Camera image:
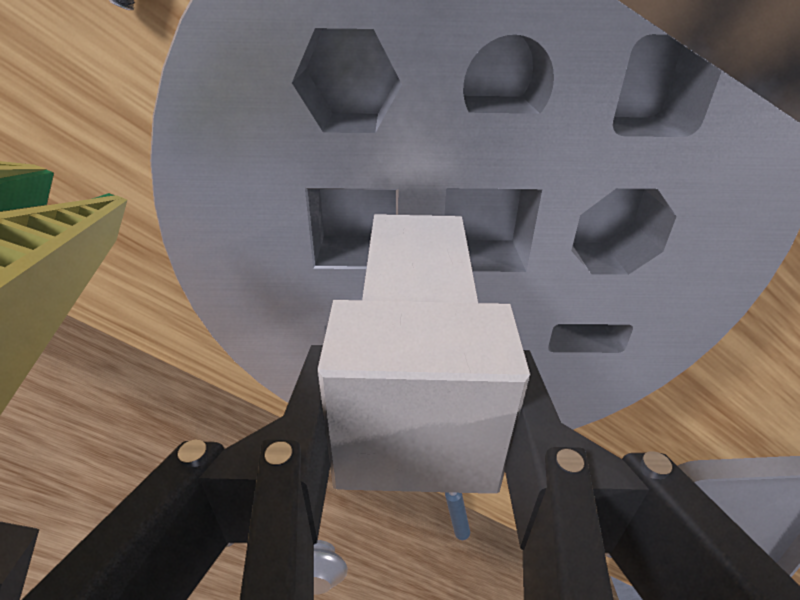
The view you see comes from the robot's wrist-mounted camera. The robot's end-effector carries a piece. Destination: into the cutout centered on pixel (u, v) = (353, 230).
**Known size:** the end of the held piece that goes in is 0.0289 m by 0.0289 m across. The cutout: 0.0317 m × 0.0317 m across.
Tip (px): (416, 252)
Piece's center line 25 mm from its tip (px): (417, 295)
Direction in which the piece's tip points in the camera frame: [0.02, -0.60, 0.80]
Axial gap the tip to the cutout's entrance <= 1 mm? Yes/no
No
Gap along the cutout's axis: 15.5 mm
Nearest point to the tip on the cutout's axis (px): (350, 250)
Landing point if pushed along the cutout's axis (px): (415, 233)
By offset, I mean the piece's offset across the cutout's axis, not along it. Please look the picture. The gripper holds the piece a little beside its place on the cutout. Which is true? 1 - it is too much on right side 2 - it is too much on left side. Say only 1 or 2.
1
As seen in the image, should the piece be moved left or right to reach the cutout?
Left
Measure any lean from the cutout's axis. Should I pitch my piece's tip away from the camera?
Yes.
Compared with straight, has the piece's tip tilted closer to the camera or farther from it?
Closer to the camera.
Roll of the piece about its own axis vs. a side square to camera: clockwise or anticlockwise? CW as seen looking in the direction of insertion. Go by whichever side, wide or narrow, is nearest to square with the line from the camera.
Clockwise
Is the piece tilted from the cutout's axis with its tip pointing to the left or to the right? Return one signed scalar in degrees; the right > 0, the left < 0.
1
